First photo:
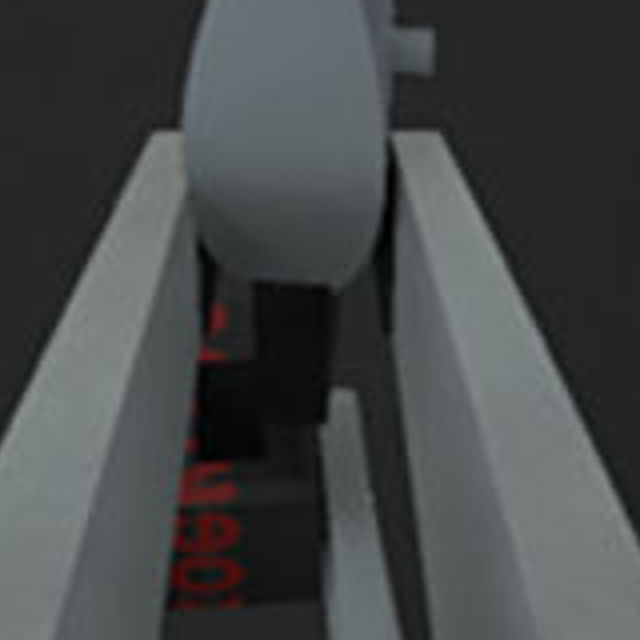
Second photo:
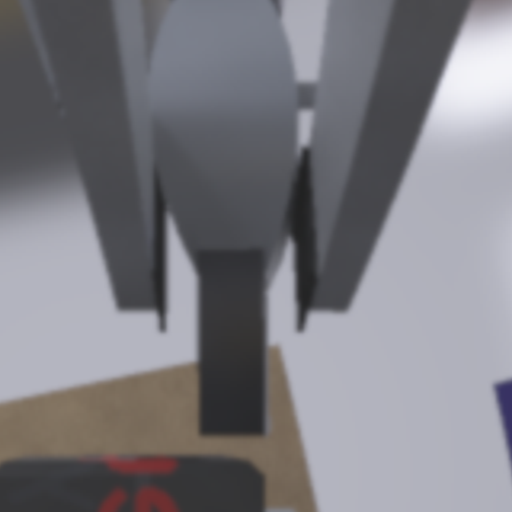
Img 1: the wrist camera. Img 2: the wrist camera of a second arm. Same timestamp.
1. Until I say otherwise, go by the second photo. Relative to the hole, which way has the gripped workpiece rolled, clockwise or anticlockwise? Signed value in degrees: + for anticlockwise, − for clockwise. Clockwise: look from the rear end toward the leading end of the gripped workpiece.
-11
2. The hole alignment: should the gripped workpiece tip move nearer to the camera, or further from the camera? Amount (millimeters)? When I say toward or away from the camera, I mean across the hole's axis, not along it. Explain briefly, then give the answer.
The second photo: leading end at (236, 437), hole at (169, 457)
The first photo: leading end at (299, 375), hole at (228, 409)
Let g be the gap along the axis, d the offset away from the second photo's camera, and s the offset to the right in the second photo
s ≈ 7.8 mm
In the second photo it looks 2.4 mm out along the axis: 1.0 g + 0.02 d = 2.4
In the first photo it looks 3.1 mm out along the axis: 0.66 g + 0.75 d - 0.07 s = 3.1
Solving: g = 2.3 mm, d = 2.8 mm
Final answer: Nearer, 2.8 mm
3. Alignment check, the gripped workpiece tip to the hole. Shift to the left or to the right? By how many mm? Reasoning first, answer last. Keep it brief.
Leading end at (236, 437), hole at (169, 457)
Gap along the axis ≈ 2.3 mm
Pushed straight in, it lands at (236, 456)
Its miss has a component of 66.7 px to the right
Scale that way ≈ 8.56 px/mm
Offset = 66.7 / 8.56 = 7.8 mm
Final answer: Left, 7.8 mm
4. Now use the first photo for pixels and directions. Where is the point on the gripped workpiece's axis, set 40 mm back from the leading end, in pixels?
(296, 65)
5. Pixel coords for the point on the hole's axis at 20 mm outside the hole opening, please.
(219, 275)
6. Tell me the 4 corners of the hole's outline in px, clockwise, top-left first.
(192, 361), (259, 357), (268, 460), (195, 465)
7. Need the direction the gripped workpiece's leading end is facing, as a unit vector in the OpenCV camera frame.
[0.03, 0.83, 0.56]
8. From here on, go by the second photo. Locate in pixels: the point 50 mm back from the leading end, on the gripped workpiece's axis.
(227, 40)
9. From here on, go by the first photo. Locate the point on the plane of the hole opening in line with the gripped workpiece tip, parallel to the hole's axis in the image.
(299, 389)
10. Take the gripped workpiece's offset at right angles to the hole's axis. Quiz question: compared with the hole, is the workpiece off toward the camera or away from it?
Away from it
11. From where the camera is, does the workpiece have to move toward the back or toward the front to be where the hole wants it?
front
